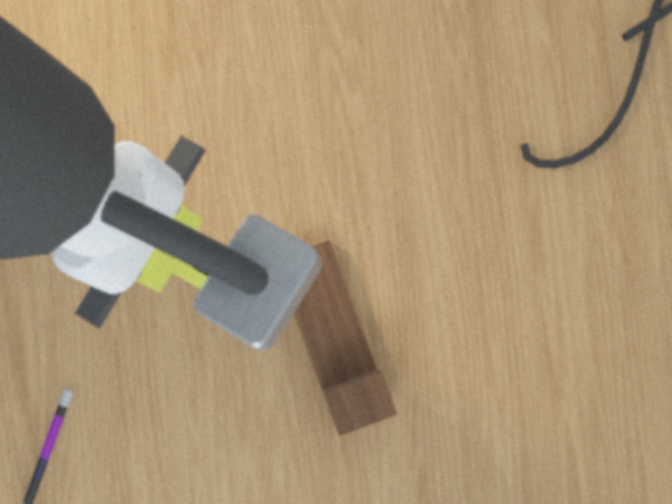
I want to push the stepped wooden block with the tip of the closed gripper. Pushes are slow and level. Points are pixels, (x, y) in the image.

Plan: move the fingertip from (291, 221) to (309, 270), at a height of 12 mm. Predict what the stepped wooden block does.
It slides along with almost no turn.
